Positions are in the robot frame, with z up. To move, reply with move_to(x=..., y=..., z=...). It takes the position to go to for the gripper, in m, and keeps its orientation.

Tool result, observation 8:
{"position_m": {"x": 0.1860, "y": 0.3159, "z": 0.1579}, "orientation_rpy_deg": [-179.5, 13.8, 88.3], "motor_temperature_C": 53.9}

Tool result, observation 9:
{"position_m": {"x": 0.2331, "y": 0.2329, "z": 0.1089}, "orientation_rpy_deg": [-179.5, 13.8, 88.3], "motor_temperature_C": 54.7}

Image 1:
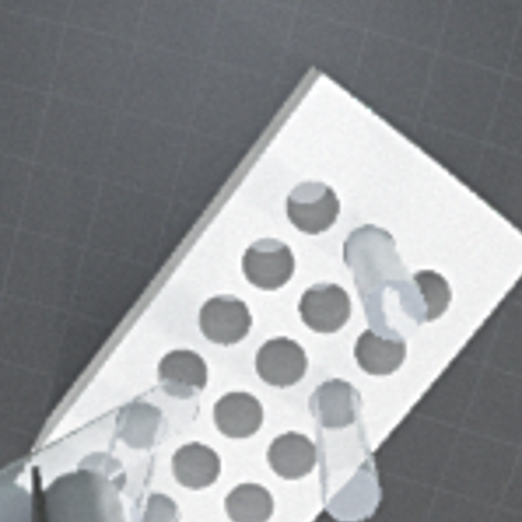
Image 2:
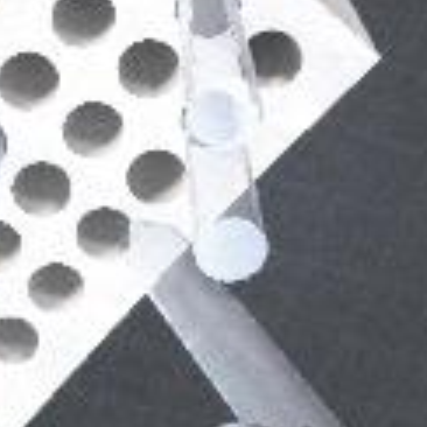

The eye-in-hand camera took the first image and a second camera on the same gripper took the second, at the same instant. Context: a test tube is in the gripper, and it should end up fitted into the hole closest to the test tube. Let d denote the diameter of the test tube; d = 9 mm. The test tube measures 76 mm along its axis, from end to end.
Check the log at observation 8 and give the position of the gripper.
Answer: {"x": 0.1860, "y": 0.3159, "z": 0.1579}
